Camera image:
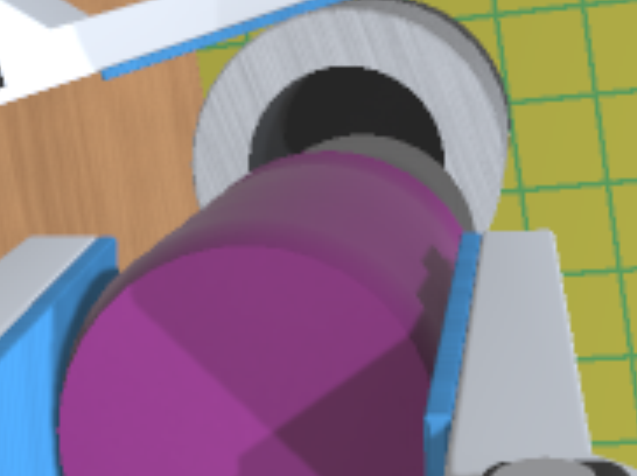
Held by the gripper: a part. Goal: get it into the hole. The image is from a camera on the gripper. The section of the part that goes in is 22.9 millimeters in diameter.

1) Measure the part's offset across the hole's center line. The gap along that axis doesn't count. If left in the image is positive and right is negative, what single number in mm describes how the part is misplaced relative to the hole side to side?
-5 mm
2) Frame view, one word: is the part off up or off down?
down
